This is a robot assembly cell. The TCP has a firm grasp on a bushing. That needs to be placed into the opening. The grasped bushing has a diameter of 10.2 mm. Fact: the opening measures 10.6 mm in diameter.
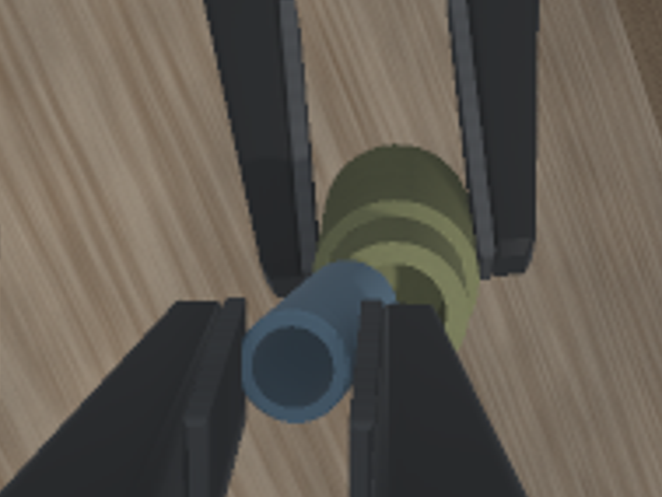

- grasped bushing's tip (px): (348, 309)
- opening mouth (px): (394, 313)
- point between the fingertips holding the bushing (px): (304, 357)
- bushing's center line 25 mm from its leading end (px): (302, 357)
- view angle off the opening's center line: 16 degrees
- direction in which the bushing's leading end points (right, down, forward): [0.22, -0.12, 0.97]
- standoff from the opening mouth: 2 mm
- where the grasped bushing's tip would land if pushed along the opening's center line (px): (348, 304)
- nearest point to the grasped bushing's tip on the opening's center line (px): (394, 318)
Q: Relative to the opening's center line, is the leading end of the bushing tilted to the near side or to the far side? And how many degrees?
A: far side, 5 degrees
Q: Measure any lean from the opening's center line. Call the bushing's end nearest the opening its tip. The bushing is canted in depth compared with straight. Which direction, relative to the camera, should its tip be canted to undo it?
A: Toward the camera
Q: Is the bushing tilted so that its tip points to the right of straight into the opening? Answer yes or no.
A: yes
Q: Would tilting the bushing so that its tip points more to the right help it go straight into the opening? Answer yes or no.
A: no
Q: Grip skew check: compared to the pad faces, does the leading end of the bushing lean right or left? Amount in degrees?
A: right, 8 degrees
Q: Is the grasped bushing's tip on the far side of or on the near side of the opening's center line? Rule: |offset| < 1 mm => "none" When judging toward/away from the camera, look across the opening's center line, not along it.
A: none
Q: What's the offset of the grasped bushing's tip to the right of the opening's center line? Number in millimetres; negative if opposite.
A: -5
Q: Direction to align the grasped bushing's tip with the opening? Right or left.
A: right
